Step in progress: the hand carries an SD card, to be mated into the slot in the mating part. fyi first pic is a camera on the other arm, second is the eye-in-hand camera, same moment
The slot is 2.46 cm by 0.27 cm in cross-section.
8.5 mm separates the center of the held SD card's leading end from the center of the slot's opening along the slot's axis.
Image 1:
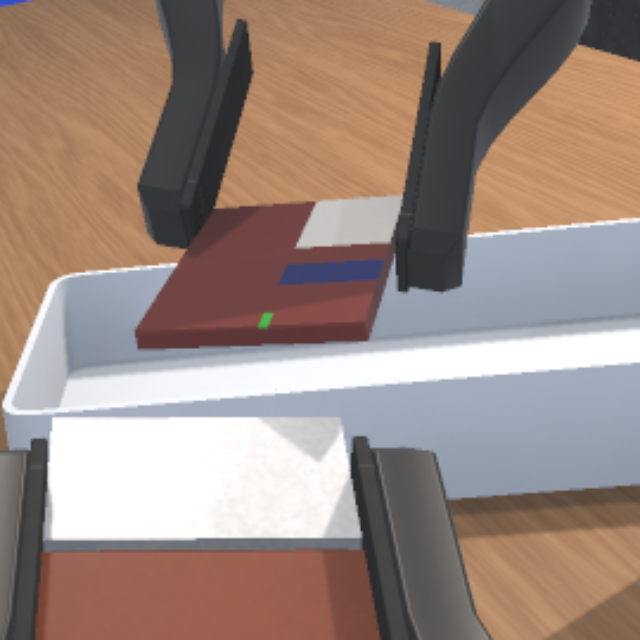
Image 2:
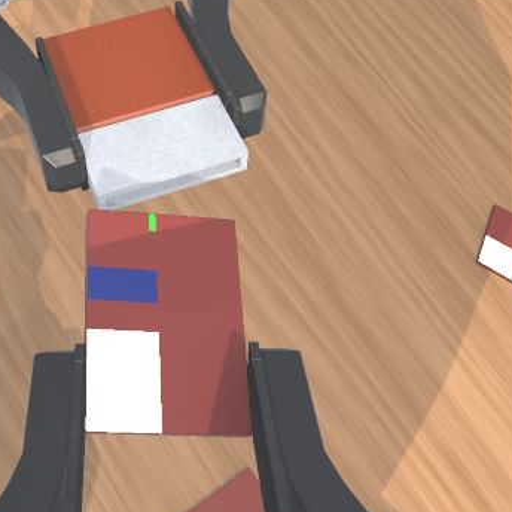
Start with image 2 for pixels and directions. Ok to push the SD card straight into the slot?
Not yet. Swing the SD card's tail end 20° right and 8° to the near side, pivoting on its leading end. Turn it 14° counterclockwise, as seen from its tail end. Shift the SD card 4.2 mm right and 5.8 mm to the far side. Then guide it straight in.
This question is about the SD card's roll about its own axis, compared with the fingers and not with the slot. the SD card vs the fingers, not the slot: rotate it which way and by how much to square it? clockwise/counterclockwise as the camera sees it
counterclockwise, 14°
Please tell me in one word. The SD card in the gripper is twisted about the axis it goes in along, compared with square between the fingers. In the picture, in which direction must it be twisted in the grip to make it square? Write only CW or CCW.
CCW
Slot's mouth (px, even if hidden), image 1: (196, 438)
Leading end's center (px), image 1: (247, 337)
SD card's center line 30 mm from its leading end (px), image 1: (305, 216)
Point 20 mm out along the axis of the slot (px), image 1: (189, 298)
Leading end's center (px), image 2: (161, 216)
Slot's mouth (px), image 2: (174, 182)
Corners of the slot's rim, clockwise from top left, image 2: (105, 198), (240, 157), (240, 167), (106, 207)
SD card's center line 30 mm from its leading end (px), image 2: (168, 419)
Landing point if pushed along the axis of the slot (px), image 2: (143, 175)
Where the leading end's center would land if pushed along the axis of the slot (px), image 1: (254, 400)
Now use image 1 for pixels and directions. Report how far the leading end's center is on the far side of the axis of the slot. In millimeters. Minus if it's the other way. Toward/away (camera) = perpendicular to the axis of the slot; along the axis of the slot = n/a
-4.4
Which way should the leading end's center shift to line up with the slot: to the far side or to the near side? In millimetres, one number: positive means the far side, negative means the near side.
4.4
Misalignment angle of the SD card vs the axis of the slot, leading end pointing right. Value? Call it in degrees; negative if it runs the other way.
-17
